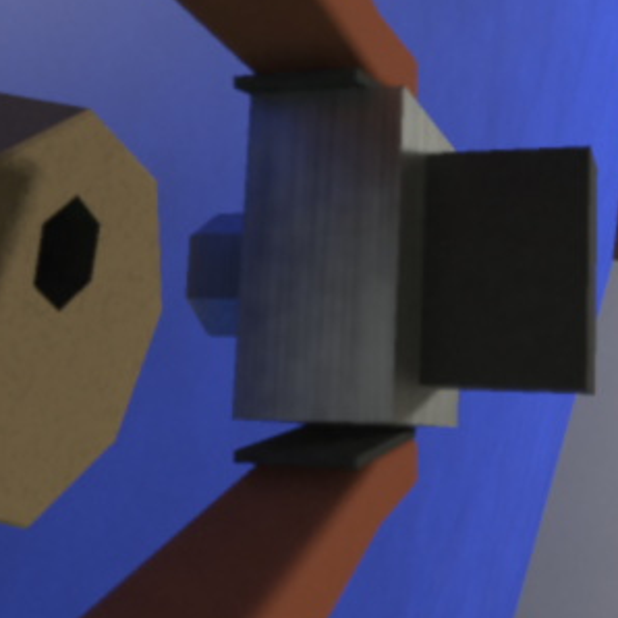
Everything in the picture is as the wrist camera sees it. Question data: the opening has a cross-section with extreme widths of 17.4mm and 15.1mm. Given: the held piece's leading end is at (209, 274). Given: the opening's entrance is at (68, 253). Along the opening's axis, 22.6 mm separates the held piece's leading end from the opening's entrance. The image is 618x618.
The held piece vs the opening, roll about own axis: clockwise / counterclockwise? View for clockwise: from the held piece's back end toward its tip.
Clockwise
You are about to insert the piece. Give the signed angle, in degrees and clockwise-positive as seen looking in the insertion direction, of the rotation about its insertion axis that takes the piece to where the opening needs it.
-11°
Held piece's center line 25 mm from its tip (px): (385, 274)
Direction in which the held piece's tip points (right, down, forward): [-0.94, 0.00, 0.34]
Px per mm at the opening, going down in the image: 6.9
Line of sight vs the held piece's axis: 65 degrees
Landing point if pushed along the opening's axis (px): (70, 242)
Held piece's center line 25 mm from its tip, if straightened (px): (381, 314)
